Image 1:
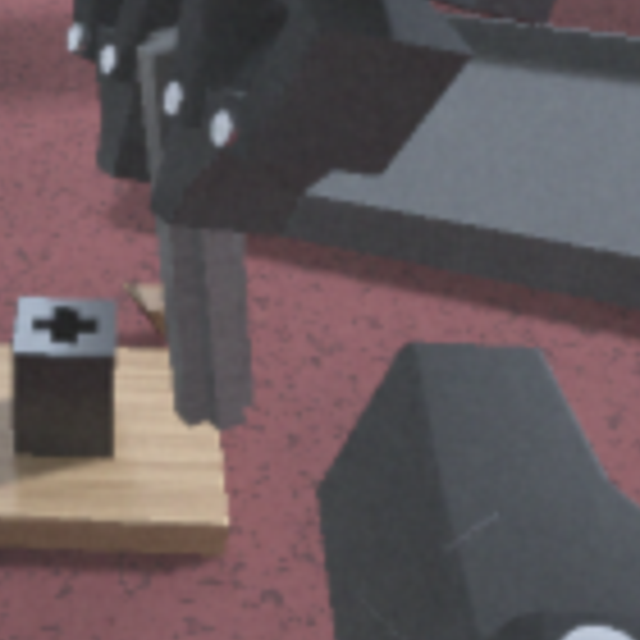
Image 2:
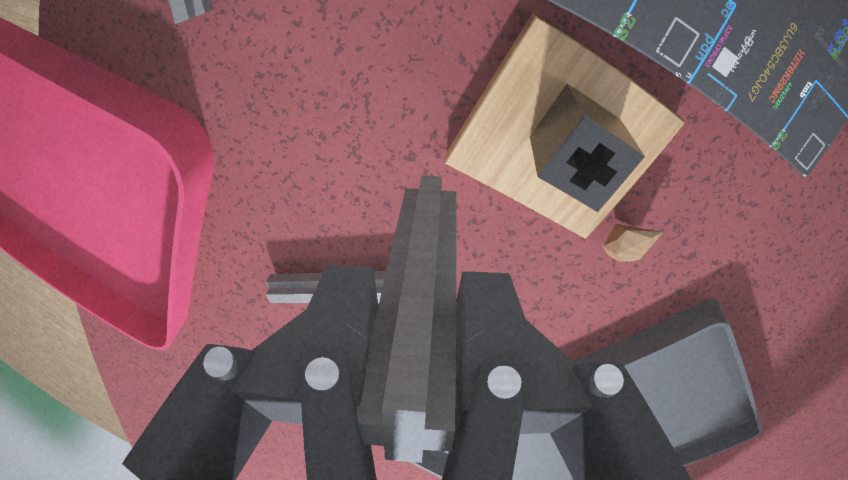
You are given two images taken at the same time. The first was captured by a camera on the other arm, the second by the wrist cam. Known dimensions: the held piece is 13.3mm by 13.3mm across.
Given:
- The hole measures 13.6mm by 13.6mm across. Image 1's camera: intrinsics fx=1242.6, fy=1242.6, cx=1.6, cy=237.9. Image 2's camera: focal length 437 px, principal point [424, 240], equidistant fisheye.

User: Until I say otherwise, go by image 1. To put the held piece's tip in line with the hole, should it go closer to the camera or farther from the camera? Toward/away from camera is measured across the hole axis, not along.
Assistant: farther
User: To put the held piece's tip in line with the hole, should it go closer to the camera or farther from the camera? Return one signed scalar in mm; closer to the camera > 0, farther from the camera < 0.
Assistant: -32.1
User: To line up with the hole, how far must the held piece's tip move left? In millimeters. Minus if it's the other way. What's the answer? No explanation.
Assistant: +29.4
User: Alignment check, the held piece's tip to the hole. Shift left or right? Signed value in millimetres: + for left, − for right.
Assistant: +29.4
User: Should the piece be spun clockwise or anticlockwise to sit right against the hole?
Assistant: clockwise
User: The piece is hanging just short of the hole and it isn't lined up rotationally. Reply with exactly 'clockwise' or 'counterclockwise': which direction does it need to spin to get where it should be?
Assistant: clockwise
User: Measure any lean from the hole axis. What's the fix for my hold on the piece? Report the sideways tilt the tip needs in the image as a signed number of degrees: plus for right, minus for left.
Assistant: -7°
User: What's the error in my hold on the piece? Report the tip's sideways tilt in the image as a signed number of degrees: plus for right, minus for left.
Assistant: 7°
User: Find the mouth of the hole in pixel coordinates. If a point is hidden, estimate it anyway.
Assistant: [64, 325]
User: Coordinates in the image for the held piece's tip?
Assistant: [214, 408]
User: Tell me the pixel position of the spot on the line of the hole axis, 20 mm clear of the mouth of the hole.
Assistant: [64, 242]
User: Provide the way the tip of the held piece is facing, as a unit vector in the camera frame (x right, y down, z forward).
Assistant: [0.15, 0.87, 0.48]
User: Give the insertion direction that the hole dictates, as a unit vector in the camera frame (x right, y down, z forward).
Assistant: [0.03, 0.87, 0.50]
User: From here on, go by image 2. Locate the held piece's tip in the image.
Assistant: [430, 199]
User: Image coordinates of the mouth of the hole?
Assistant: [592, 167]
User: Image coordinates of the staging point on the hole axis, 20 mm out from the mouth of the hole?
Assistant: [609, 209]
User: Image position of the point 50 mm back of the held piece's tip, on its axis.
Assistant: [415, 332]
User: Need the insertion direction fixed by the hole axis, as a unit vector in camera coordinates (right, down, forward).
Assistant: [0.13, -0.61, 0.78]
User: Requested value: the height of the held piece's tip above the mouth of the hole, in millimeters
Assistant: 4.7 mm
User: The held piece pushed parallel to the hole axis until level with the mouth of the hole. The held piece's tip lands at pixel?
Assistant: [432, 189]
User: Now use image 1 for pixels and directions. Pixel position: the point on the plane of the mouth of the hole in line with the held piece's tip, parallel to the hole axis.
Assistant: [213, 428]
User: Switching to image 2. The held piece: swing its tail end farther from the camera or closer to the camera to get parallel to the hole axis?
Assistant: farther
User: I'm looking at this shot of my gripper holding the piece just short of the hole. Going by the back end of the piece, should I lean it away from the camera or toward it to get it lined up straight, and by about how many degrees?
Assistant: Away from the camera, 5°
